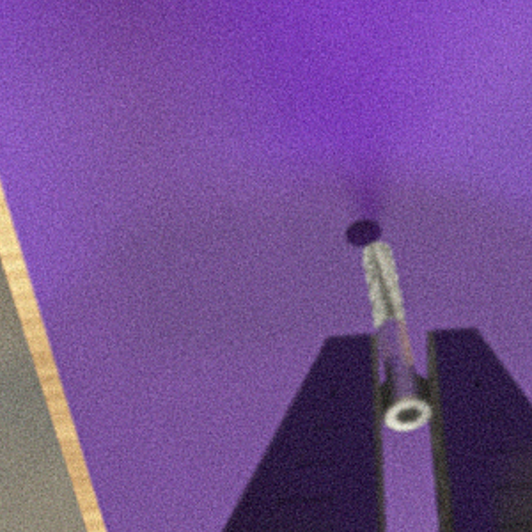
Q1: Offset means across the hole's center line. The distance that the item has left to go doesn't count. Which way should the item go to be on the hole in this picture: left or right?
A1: left
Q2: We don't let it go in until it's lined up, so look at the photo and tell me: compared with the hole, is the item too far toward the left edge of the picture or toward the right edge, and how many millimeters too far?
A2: Toward the right edge, 1.0 mm
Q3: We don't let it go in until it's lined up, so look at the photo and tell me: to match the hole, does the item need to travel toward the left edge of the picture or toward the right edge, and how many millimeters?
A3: Toward the left edge, 1.0 mm
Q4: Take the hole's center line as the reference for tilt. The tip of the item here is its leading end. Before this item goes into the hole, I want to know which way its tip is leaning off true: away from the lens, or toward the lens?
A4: Toward the lens
